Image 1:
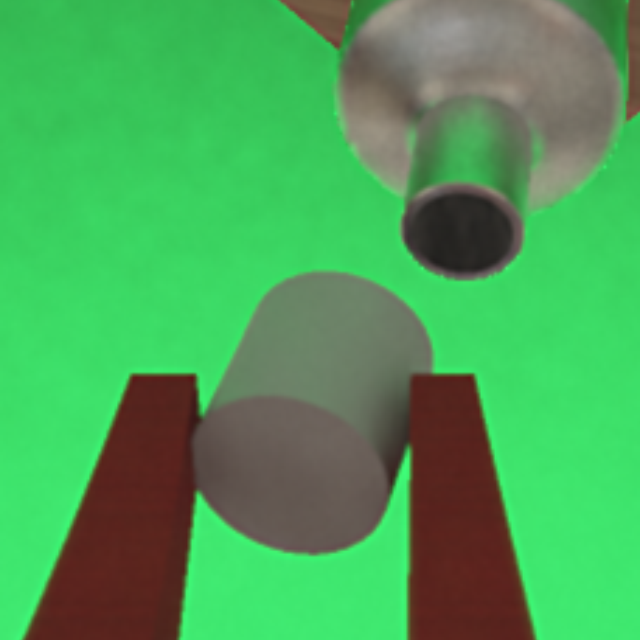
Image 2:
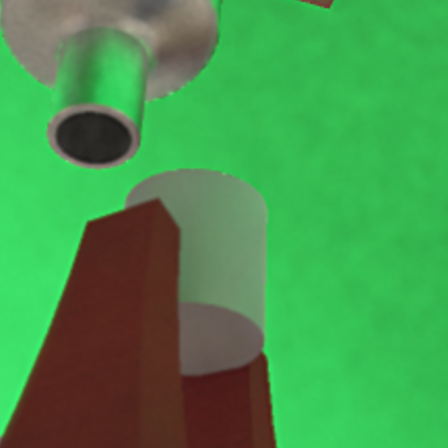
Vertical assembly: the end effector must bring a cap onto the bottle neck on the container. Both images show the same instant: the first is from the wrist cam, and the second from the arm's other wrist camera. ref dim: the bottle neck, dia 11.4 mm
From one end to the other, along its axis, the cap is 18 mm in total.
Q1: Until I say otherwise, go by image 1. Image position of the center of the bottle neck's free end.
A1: [462, 233]

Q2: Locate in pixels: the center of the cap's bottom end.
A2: [342, 346]

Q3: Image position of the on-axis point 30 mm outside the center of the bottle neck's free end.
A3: [431, 474]

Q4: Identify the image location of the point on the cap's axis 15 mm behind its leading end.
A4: [297, 455]

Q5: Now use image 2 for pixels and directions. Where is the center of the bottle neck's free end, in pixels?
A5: [93, 138]

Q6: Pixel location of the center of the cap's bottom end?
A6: [195, 207]

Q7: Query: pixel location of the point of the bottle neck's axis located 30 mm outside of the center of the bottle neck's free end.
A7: [65, 342]

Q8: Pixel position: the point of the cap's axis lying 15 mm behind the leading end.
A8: [189, 317]

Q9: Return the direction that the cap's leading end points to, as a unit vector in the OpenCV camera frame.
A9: [0.01, -0.77, 0.63]

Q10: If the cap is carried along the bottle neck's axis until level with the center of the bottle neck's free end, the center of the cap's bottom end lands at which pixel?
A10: [198, 170]

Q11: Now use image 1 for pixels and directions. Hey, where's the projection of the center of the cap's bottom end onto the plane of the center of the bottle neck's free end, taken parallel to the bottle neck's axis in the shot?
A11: [350, 303]

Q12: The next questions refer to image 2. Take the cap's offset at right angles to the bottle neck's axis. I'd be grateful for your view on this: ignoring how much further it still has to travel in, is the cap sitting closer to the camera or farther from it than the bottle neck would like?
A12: farther

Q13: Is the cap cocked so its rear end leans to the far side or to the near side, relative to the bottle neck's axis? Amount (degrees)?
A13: Far side, 7.8 degrees

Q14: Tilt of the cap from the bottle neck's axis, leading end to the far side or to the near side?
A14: Near side

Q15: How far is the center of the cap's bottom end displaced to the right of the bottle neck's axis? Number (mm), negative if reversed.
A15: 13.0

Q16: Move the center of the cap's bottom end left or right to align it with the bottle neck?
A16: Left

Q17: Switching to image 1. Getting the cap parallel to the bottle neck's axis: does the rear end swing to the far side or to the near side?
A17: Far side

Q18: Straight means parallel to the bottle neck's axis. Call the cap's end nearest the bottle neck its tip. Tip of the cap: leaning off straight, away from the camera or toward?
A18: Away
